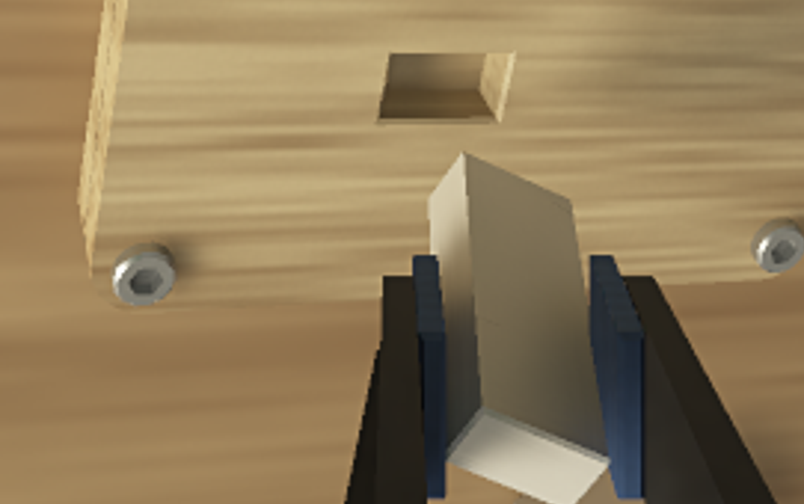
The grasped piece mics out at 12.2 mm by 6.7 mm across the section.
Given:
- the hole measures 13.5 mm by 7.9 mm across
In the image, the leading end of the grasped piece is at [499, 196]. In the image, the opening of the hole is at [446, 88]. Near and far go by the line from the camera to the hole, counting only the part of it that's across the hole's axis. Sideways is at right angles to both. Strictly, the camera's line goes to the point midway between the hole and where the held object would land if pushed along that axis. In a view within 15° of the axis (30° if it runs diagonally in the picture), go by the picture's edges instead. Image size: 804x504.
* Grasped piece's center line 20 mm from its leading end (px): [516, 361]
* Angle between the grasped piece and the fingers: 23 degrees
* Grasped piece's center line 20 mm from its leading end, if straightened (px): [582, 338]
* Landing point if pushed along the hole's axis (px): [448, 108]
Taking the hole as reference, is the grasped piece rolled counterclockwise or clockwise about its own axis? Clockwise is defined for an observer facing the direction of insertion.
Clockwise
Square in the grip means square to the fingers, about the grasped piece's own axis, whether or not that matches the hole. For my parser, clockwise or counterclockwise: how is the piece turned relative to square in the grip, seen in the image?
clockwise
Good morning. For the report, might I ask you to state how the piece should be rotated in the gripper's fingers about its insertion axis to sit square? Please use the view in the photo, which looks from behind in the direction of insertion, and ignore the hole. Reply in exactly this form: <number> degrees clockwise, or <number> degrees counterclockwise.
29 degrees counterclockwise
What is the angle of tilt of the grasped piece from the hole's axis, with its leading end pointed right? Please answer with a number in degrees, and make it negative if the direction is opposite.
+17
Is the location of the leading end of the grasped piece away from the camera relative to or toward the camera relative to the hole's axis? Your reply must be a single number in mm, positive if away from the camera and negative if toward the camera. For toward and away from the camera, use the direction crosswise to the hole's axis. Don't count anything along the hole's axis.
+2.4
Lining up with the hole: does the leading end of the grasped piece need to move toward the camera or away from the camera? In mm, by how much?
Toward, 2.4 mm
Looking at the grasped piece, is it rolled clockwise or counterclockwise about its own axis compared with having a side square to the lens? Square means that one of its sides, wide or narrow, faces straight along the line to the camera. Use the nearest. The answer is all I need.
Clockwise
